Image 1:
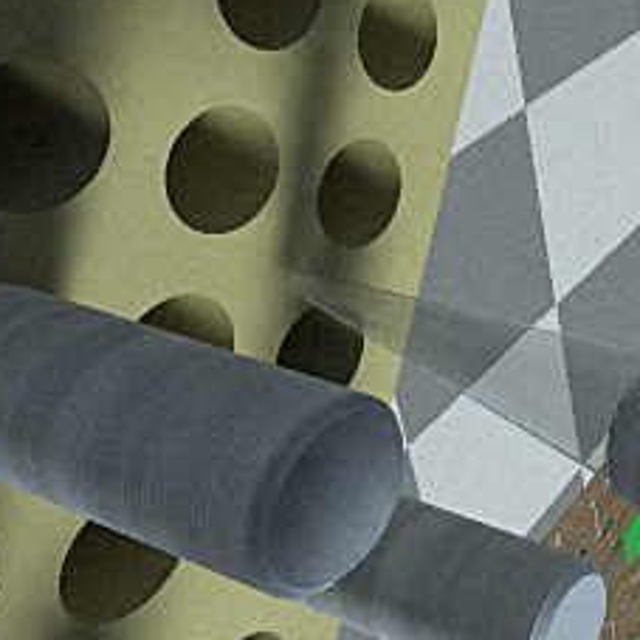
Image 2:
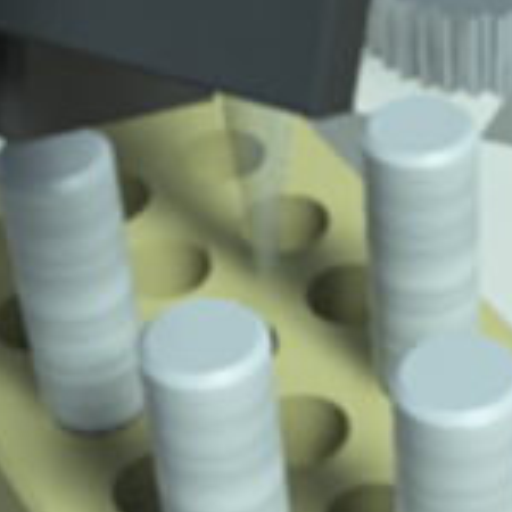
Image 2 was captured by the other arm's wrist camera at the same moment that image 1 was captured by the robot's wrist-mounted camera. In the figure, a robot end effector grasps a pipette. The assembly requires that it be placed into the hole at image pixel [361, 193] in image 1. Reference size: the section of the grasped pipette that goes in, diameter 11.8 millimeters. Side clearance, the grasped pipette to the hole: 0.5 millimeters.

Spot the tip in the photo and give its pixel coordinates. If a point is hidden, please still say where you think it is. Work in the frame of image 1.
(295, 279)
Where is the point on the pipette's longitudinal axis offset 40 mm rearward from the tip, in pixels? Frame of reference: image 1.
(615, 410)
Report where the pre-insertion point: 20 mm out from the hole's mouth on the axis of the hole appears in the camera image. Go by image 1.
(506, 226)
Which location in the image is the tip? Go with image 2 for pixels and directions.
(265, 271)
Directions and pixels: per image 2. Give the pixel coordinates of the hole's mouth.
(284, 221)
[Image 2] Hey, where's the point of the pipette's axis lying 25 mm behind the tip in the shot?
(259, 126)
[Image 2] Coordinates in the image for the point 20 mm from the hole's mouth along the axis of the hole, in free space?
(273, 101)
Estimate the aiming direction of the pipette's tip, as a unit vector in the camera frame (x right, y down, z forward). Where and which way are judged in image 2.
[-0.04, 0.66, 0.75]
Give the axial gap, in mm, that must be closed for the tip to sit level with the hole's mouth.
1.8 mm
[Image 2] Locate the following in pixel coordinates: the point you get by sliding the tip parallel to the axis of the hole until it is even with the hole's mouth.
(266, 281)
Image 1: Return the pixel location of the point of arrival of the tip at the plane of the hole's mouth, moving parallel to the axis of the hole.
(283, 276)
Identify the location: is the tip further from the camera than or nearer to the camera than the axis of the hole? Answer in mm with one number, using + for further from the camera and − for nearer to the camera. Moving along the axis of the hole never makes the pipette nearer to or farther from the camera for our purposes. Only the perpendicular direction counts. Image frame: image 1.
-7.3
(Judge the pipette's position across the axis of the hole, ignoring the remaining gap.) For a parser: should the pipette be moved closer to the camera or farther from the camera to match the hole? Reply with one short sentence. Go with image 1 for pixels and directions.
It should be moved farther from the camera.
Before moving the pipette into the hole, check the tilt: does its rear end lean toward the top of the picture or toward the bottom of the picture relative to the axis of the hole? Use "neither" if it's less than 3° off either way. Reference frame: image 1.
down
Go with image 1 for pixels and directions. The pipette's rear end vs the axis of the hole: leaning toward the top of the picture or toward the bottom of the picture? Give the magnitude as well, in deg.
down, 5°
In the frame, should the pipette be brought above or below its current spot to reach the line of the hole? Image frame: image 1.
Above
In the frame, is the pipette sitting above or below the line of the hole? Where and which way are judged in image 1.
Below
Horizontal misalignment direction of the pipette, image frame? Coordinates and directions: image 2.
left
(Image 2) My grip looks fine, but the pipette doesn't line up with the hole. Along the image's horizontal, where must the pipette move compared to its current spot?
To the right of it.
